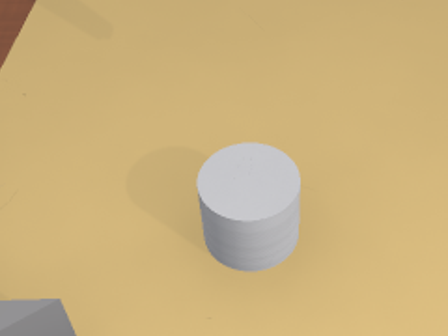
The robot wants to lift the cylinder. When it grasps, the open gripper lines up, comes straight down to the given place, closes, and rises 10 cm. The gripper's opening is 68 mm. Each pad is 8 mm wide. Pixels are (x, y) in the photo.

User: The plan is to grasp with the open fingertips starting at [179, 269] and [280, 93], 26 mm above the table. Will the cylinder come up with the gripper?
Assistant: No
